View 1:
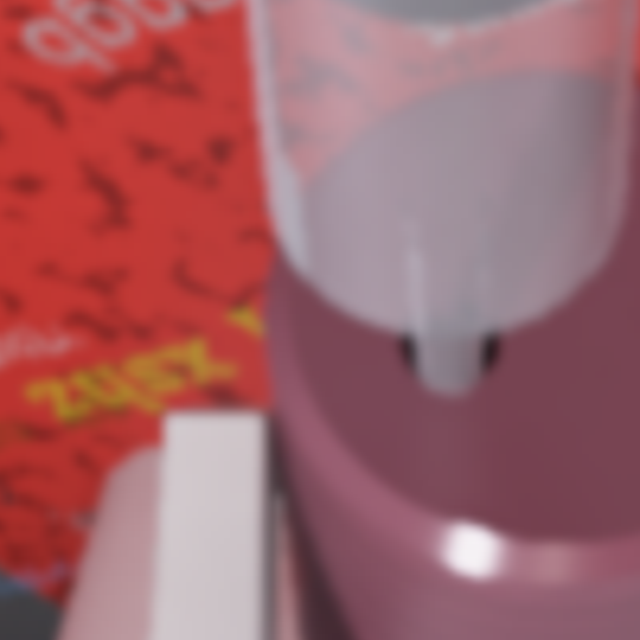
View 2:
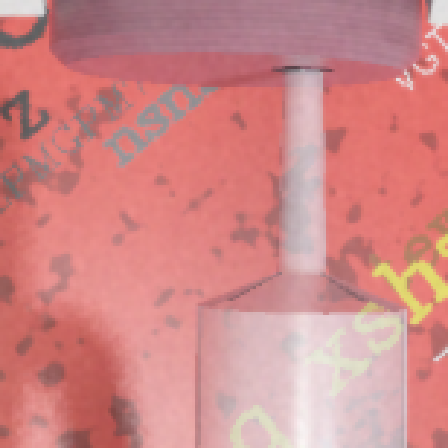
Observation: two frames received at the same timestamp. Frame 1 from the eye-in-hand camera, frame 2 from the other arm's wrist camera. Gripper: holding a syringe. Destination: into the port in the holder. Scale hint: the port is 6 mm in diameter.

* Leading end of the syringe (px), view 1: (450, 367)
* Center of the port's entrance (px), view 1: (450, 342)
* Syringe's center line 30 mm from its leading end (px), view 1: (445, 91)
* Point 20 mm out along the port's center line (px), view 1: (450, 167)
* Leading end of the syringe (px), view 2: (303, 72)
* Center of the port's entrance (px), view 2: (301, 70)
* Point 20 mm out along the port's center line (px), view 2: (298, 284)
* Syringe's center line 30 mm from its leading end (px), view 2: (300, 401)
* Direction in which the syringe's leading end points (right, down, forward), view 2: [0.01, -1.00, 0.09]
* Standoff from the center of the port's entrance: 0.4 mm
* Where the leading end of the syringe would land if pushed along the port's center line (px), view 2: (303, 68)
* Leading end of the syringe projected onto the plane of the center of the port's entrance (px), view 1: (449, 370)
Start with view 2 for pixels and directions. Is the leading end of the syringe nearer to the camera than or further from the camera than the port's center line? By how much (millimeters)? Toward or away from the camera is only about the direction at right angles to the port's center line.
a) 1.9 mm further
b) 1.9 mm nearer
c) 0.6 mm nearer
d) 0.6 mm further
b
